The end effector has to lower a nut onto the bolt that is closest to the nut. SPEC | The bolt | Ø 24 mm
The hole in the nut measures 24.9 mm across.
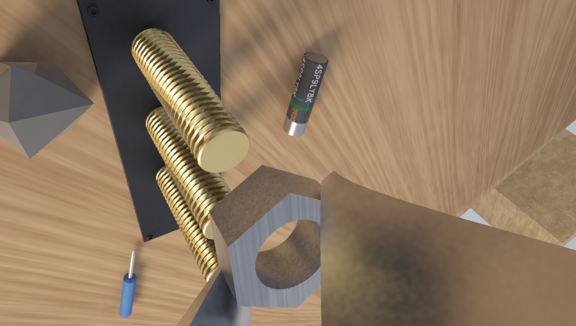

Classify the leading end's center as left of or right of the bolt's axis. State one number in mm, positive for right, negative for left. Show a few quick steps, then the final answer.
Leading end at [267, 221], bolt at [225, 152]
Gap along the axis ≈ 37.2 mm
Pushed straight on, it lands at [221, 154]
Its miss has a component of 4.1 px left
Scale that way ≈ 2.49 px/mm
Offset = 4.1 / 2.49 = 1.6 mm
=> -1.6
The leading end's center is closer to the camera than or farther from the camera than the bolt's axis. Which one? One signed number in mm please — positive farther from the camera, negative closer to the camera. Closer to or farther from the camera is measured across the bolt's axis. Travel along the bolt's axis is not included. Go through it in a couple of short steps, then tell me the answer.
Leading end at [267, 221], bolt at [225, 152]
Gap along the axis ≈ 37.2 mm
Pushed straight on, it lands at [221, 154]
Its miss has a component of 1.1 px closer to the camera
Scale that way ≈ 1.63 px/mm
Offset = 1.1 / 1.63 = 0.7 mm
=> -0.7
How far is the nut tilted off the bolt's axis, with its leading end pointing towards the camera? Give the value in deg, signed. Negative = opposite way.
-22
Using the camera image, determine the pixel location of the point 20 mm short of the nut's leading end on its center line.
[293, 254]
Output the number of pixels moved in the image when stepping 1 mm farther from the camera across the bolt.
1.6
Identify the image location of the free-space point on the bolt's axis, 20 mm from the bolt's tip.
[248, 185]
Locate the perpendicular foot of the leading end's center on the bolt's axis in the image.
[271, 219]
